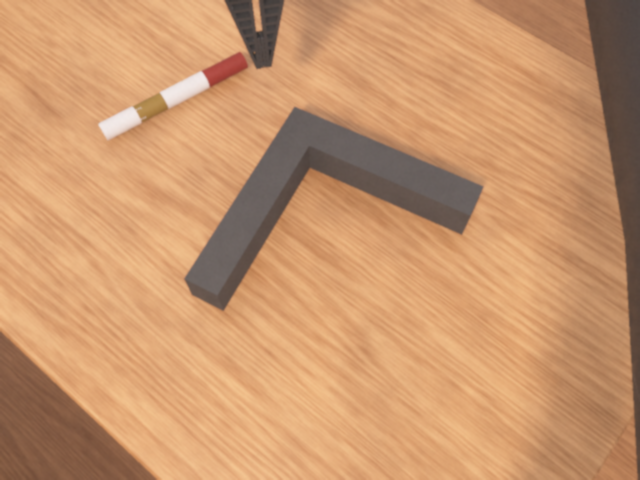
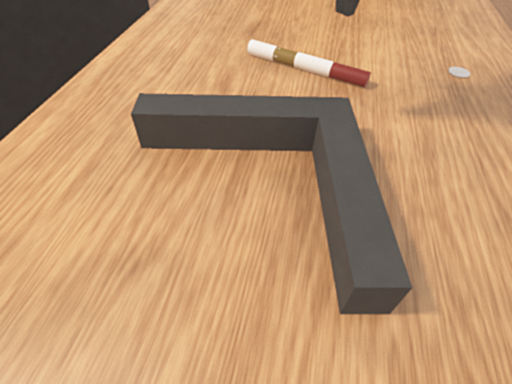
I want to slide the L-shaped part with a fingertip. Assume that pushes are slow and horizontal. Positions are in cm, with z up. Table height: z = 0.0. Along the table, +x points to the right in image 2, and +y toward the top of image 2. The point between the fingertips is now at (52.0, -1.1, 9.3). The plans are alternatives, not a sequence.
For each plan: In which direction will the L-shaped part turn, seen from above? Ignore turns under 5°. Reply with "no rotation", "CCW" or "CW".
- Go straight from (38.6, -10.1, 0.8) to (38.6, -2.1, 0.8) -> CW
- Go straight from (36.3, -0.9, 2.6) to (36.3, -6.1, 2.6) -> CCW
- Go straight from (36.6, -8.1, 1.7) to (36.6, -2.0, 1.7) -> CW
